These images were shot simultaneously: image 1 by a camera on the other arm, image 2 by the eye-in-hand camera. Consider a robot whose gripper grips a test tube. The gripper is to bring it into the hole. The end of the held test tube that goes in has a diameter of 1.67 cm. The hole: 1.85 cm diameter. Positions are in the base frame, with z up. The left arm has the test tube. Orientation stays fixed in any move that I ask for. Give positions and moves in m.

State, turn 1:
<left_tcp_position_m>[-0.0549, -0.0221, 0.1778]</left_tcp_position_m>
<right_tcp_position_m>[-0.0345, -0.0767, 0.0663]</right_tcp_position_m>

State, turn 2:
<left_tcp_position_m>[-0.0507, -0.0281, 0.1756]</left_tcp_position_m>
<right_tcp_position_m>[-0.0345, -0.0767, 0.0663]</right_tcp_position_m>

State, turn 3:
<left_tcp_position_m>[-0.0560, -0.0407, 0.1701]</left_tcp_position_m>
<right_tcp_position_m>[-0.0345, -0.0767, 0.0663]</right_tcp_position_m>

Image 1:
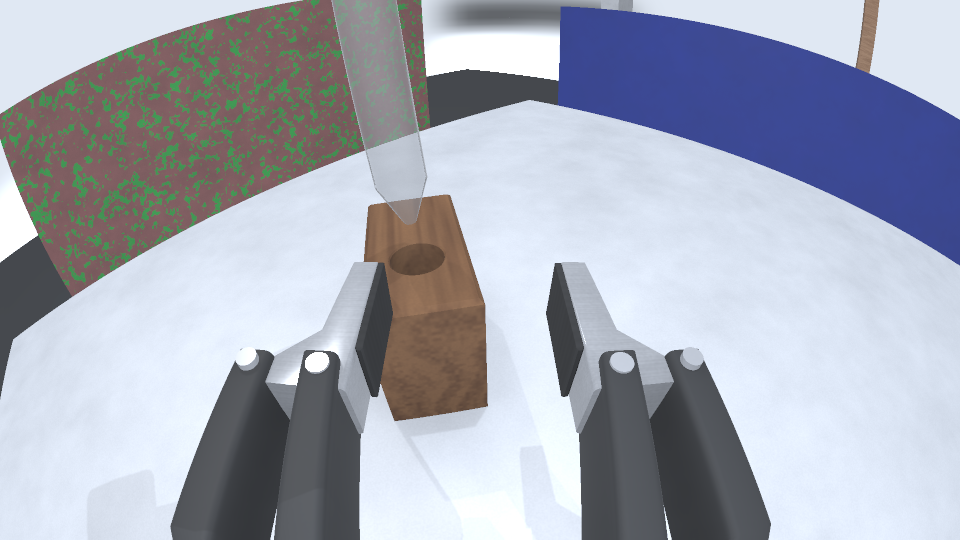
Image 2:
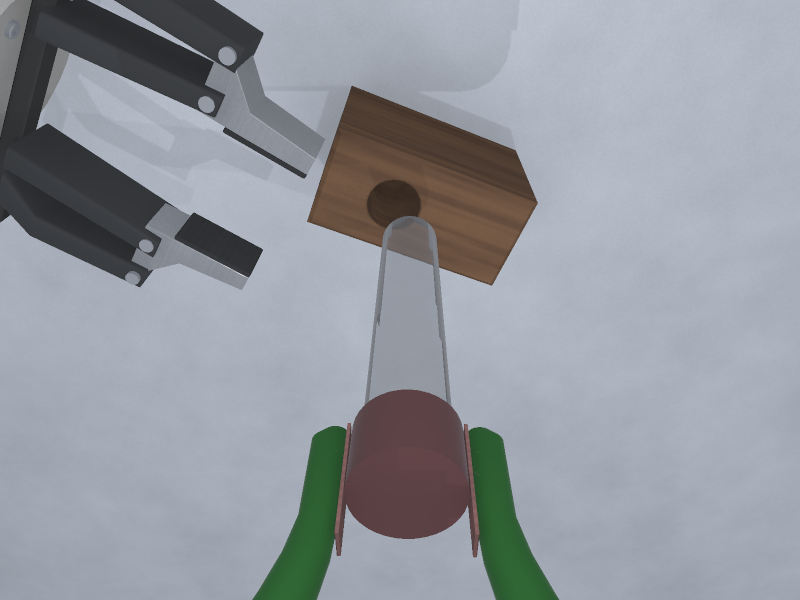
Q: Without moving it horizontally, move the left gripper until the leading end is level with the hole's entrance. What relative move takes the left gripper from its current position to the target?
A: [0.0000, 0.0000, -0.0108]
